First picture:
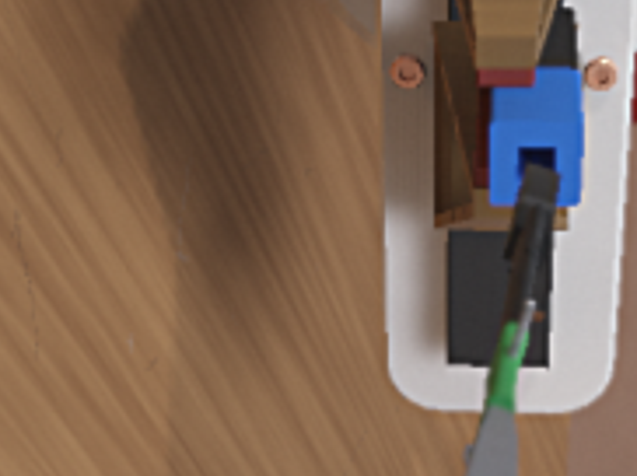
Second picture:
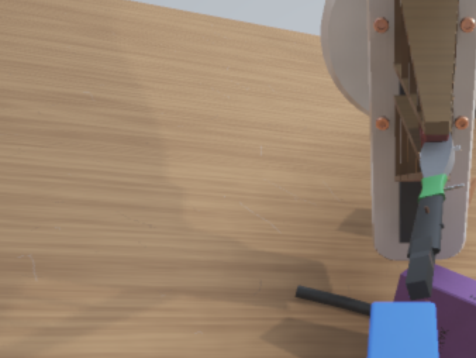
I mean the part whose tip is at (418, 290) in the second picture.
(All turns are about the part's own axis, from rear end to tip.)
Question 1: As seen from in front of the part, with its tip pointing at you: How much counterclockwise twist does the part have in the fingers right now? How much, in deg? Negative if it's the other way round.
16.4
